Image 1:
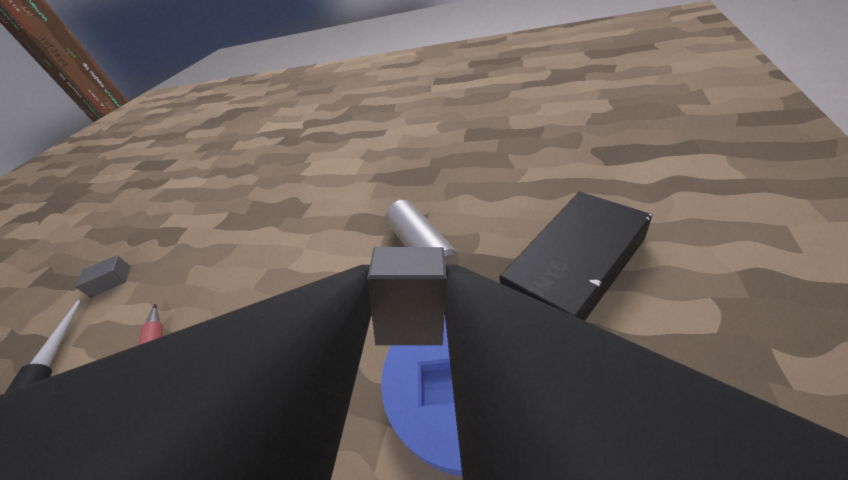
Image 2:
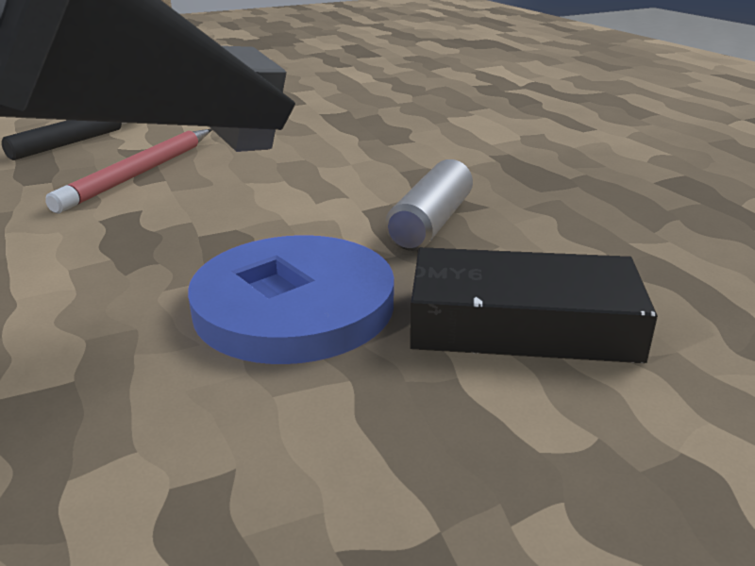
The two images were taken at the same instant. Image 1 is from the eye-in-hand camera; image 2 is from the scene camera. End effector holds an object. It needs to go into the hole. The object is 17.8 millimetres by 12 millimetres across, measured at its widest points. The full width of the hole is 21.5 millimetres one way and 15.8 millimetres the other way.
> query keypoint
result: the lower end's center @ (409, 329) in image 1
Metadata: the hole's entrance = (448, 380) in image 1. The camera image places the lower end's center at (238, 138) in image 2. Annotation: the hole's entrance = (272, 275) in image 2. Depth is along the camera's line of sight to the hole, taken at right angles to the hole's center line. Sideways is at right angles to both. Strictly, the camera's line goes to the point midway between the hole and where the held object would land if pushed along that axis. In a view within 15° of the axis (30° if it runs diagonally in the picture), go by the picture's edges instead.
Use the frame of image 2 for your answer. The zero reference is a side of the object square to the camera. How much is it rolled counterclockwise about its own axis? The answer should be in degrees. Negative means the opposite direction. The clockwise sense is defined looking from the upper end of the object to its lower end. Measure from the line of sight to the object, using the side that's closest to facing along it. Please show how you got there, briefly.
Across its lower end, its midline runs from (222, 139) to (254, 137)
Square to the camera, that would run from (220, 134) to (256, 141)
So it's rolled about 33° counterclockwise
=> 33

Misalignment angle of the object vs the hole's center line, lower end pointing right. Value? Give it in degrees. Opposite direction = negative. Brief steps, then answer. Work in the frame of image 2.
Lower end at (238, 138)
20 mm back along its center line: (249, 72)
If it were straight, that would be at (230, 68)
The difference has a component of 18.1 px right
At about 3.63 px/mm, that's 18.1 / 3.63 = 5.0 mm
Its upper end leans asin(5.0 / 20) = 14° that way, so its lower end points left
=> -14

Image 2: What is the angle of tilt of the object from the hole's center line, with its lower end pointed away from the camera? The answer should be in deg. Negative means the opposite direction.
7

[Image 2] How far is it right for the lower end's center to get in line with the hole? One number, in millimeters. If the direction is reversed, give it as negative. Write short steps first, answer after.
Lower end at (238, 138), hole at (272, 275)
Gap along the axis ≈ 46.7 mm
Pushed straight in, it lands at (254, 276)
Its miss has a component of 18.3 px left
Scale that way ≈ 3.08 px/mm
Offset = 18.3 / 3.08 = 5.9 mm
=> 5.9
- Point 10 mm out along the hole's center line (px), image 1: (443, 369)
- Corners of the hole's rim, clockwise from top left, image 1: (420, 364), (474, 357), (479, 399), (420, 404)
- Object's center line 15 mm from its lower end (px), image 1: (408, 289)
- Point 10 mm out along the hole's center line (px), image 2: (269, 248)
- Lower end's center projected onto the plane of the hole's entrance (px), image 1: (440, 394)
